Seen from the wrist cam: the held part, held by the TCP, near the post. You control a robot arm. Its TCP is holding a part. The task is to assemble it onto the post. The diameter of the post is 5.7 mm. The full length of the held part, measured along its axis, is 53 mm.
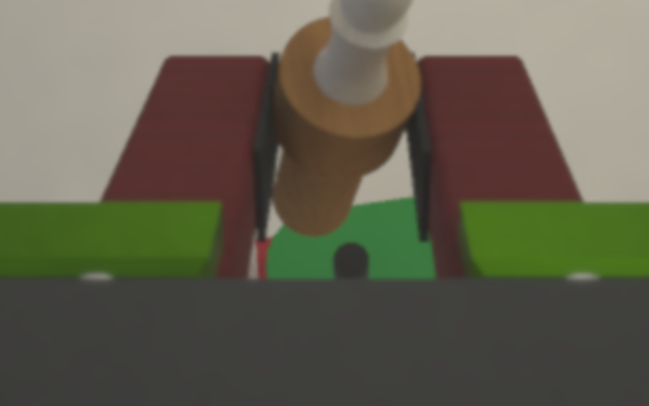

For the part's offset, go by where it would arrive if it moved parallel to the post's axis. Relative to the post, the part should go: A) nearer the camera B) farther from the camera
A
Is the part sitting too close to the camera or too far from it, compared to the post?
Too far
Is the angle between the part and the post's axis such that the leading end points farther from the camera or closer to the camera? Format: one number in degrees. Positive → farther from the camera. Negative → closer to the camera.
1
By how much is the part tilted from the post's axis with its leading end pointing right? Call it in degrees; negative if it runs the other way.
-10
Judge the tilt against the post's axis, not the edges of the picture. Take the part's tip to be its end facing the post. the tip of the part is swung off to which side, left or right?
left
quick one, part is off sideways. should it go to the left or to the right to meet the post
to the right
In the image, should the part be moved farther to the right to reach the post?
Yes
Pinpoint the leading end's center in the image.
(311, 198)
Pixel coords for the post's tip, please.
(351, 260)
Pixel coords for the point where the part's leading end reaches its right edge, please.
(350, 200)
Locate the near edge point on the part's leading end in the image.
(312, 237)
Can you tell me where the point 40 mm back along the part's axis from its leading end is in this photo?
(362, 33)
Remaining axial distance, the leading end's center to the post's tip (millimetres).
17.1 mm
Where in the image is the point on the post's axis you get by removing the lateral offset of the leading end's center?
(351, 210)
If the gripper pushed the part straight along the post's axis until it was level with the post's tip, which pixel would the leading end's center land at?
(315, 248)
